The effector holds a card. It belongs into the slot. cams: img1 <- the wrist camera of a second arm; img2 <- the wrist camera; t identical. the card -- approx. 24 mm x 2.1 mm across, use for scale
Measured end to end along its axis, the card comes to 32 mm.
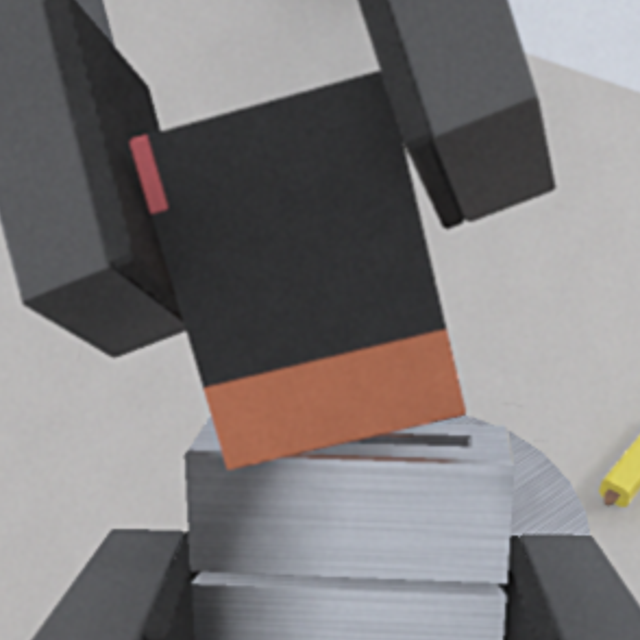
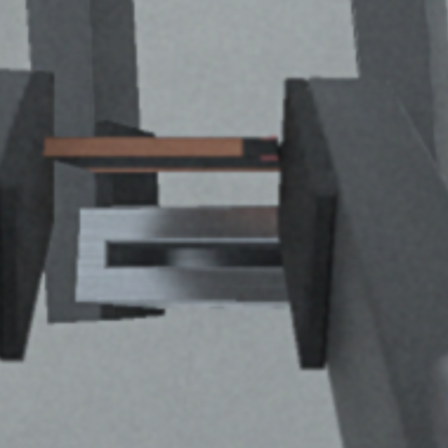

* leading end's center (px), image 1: (346, 441)
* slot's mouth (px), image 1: (352, 437)
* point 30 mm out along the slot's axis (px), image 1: (355, 147)
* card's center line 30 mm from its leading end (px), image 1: (263, 127)
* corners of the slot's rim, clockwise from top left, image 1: (239, 429), (468, 436), (469, 445), (235, 438)
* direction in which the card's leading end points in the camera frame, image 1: [0.25, 0.93, 0.27]
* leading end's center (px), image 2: (188, 163)
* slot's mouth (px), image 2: (197, 254)
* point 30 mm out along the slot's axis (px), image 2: (97, 233)
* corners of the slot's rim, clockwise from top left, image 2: (107, 241), (292, 241), (292, 267), (106, 266)
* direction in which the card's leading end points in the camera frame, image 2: [0.12, 0.19, 0.98]
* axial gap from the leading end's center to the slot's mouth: 3 mm
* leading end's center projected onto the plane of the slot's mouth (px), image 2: (197, 167)
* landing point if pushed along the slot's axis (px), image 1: (345, 473)

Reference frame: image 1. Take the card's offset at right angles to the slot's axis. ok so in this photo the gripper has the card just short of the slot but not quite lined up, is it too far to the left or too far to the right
too far to the left

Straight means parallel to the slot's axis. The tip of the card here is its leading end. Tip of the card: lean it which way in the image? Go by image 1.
Left

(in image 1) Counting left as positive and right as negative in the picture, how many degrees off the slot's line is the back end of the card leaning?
15°

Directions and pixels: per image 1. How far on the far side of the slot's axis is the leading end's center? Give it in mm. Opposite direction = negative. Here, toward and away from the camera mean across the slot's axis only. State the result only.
-11

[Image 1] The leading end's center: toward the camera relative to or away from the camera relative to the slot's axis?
toward

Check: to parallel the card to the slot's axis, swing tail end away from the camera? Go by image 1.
no

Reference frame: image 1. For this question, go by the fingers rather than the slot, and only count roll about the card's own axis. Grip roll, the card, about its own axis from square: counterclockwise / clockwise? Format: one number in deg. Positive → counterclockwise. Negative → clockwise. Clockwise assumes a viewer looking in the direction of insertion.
+1
